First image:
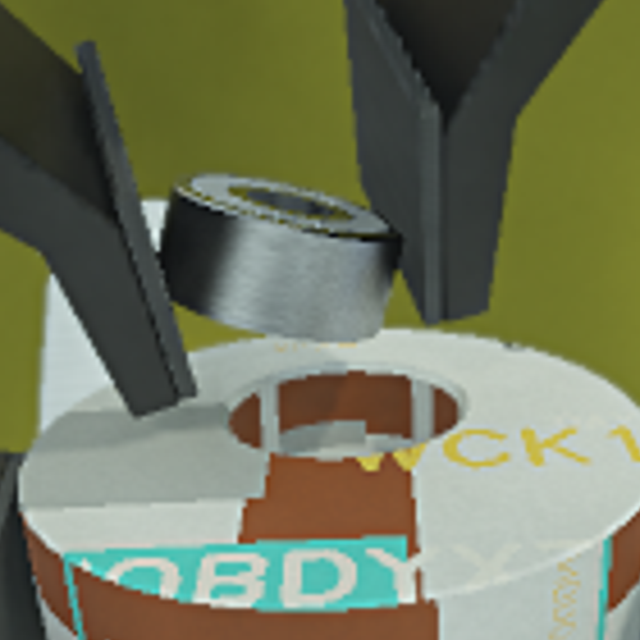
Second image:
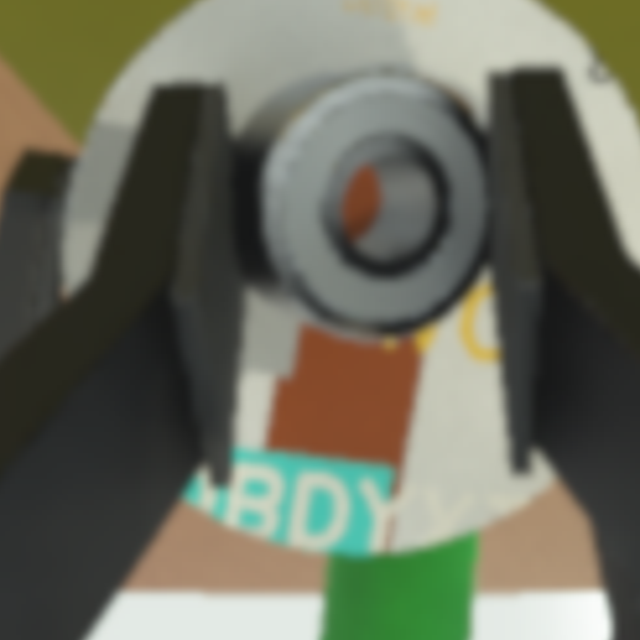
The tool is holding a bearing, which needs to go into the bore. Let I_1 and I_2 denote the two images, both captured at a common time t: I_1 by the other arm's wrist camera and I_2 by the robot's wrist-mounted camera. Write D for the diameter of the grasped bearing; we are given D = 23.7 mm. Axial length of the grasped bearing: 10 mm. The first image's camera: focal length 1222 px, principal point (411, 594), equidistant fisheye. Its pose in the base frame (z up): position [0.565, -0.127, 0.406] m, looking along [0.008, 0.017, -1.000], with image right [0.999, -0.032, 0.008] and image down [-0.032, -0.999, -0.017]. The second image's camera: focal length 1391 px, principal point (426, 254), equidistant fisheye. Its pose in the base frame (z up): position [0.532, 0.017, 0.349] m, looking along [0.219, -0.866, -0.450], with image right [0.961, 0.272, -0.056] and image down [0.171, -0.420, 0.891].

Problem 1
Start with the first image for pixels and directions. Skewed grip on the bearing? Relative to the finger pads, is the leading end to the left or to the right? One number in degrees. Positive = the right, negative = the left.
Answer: -27
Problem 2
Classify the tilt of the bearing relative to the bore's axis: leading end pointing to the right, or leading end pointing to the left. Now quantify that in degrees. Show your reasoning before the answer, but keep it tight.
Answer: Leading end at (266, 301)
10 mm back along its center line: (289, 206)
If it were straight, that would be at (259, 204)
The difference has a component of 29.7 px to the right
At about 10.26 px/mm, that's 29.7 / 10.26 = 2.9 mm
Its back end leans asin(2.9 / 10) = 17° that way, so its leading end points to the left
Answer: left, 17 degrees
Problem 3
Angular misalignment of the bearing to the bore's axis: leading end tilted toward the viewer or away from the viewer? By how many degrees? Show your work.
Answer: If it were straight, the bearing would be seen about 72° from end-on
It's seen about 75° from end-on
Its back end leans 75 - 72 = 3° away from the viewer, so its leading end points toward the viewer
Answer: toward, 3 degrees
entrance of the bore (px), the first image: (343, 404)
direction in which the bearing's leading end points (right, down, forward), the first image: [-0.26, 0.86, 0.44]
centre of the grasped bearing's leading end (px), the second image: (338, 199)
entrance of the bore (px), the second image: (392, 190)
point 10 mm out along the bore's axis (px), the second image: (410, 198)
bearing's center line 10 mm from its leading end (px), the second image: (387, 207)
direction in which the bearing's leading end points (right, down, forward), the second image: [-0.48, -0.10, 0.87]
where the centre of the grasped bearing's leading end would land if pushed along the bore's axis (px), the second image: (322, 189)
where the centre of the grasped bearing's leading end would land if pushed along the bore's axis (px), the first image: (274, 412)
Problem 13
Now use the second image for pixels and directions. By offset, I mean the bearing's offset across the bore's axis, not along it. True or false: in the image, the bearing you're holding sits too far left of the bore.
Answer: True
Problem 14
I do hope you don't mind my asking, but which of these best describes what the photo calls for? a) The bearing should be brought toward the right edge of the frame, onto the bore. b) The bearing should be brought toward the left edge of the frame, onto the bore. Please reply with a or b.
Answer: a
